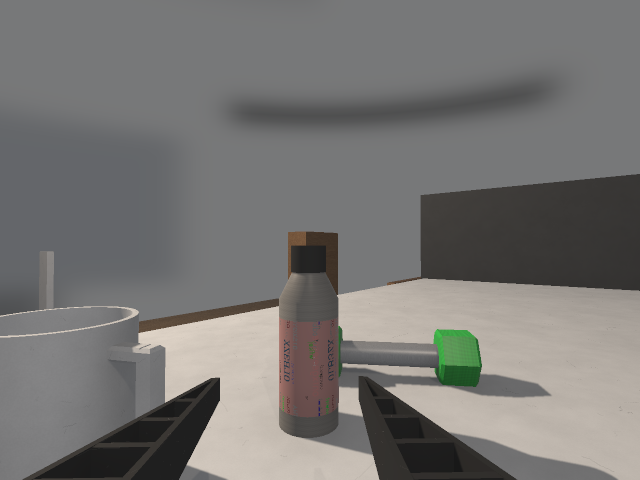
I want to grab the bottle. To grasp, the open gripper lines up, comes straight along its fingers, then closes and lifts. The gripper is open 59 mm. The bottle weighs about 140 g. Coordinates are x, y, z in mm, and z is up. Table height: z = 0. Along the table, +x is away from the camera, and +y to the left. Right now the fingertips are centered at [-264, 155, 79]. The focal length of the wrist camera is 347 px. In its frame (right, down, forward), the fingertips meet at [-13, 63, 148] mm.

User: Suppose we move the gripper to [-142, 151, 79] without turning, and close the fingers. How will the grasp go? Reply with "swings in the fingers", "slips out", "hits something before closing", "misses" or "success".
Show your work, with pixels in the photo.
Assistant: Open fingertips: [270, 324] and [346, 323]
Their height above the table: 79 mm
Way in: clear.
The fingers overlap it by 17 mm from their tips.
Width at the pads: 45 mm
Once gripped, the pads press on it about 15° from head-on.
Weight: about 140 g
Center of mass: [308, 345]
The pads can hold that.
Answer: success
